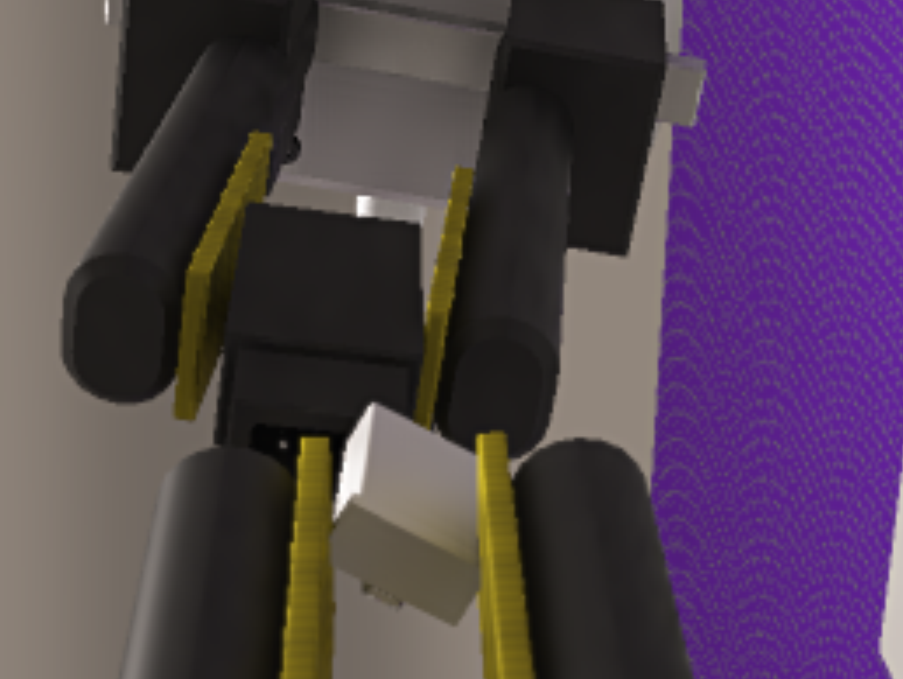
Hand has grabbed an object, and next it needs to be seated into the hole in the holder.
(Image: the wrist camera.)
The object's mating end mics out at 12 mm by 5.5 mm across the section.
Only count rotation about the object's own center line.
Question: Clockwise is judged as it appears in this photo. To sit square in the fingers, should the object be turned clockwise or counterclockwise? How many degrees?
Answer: counterclockwise, 30 deg
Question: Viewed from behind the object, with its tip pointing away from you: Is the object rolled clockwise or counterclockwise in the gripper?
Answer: clockwise
